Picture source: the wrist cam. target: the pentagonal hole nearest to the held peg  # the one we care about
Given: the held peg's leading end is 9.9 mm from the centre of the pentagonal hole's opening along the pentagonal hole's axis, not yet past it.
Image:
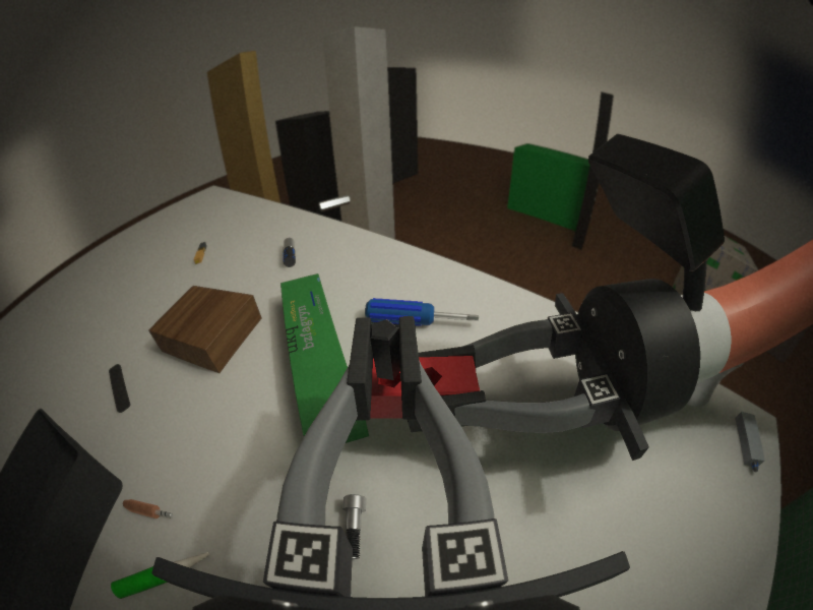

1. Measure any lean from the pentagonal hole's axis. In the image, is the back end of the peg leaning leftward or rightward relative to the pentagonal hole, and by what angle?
Leftward, 1.9°
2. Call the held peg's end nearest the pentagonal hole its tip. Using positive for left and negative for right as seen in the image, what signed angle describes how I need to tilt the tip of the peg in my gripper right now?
1.9°
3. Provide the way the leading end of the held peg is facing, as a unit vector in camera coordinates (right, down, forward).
[0.06, 0.74, 0.67]
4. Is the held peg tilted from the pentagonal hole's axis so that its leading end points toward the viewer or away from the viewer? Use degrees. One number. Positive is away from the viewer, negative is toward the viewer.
5.0
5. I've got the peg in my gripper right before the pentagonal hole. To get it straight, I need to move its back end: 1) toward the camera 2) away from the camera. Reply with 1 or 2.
2
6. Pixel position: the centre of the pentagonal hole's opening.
(390, 377)
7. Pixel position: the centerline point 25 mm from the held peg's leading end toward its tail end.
(383, 333)
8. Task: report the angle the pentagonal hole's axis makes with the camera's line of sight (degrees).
42.0 degrees
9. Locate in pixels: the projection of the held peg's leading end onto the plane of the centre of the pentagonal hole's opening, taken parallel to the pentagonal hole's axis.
(389, 384)
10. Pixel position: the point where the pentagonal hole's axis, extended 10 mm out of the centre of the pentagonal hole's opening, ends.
(389, 363)
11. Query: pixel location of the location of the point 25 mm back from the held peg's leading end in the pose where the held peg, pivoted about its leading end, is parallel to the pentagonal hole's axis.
(384, 329)
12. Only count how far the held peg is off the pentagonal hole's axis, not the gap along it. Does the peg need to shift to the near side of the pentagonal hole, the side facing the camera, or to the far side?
far
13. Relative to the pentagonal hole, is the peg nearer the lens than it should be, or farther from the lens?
Nearer
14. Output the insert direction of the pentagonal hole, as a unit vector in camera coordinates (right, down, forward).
[0.04, 0.80, 0.60]
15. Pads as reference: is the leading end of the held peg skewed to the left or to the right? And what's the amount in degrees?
Right, 2.9 degrees
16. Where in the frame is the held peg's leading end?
(388, 371)
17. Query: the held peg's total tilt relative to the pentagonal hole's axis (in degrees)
5.3 degrees
